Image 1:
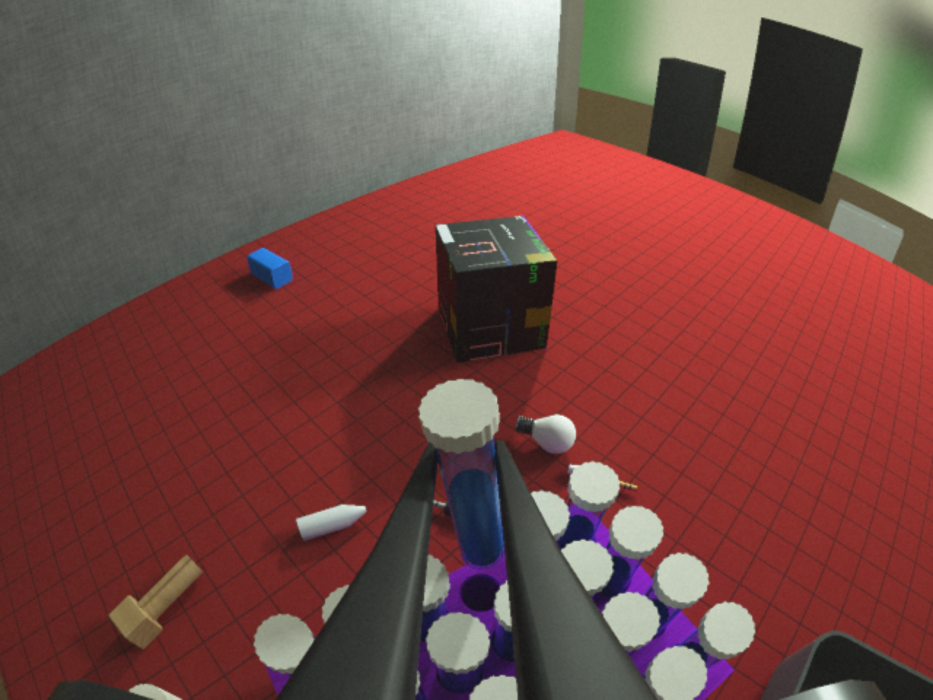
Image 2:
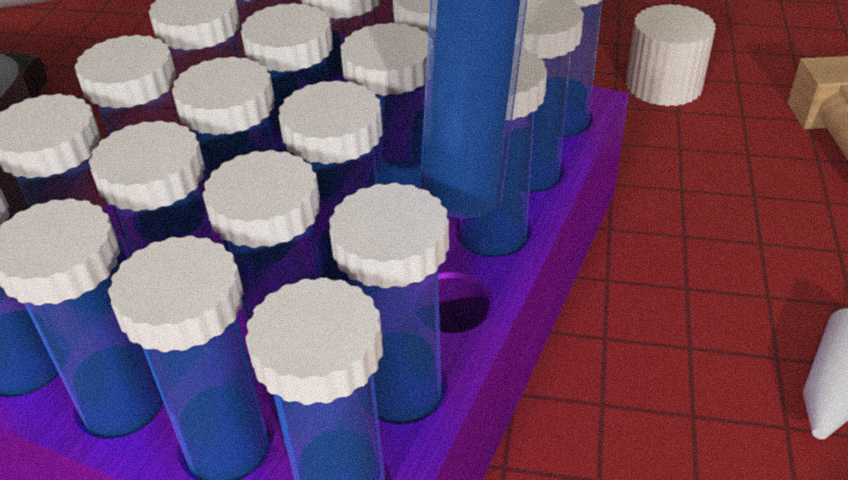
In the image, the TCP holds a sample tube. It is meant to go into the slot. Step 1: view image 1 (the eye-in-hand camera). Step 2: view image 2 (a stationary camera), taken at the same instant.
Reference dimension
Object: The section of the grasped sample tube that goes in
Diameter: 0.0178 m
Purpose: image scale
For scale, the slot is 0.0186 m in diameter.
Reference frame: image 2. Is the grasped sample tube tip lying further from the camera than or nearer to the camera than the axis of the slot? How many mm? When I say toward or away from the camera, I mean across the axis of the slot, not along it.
Nearer, 3.2 mm

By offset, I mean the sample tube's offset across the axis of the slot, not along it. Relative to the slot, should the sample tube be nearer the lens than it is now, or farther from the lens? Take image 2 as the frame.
Farther

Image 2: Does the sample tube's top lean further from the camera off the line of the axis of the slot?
Yes

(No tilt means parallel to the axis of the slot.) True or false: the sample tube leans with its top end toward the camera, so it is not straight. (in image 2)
False

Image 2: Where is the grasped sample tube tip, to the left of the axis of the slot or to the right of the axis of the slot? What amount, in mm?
Right, 2.4 mm

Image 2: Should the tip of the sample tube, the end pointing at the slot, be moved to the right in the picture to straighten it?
Yes

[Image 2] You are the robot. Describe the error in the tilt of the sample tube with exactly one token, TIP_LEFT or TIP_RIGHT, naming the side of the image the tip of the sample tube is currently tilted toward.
TIP_LEFT
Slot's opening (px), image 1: [480, 593]
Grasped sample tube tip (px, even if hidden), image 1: [482, 551]
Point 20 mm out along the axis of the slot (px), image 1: [481, 576]
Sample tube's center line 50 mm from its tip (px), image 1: [471, 486]
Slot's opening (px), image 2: [451, 301]
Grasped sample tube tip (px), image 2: [460, 195]
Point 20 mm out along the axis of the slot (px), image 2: [450, 242]
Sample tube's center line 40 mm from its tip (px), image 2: [476, 21]
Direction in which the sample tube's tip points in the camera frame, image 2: [-0.05, 0.77, 0.63]
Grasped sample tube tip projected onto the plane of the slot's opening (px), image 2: [461, 311]
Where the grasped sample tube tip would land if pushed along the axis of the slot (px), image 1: [480, 585]
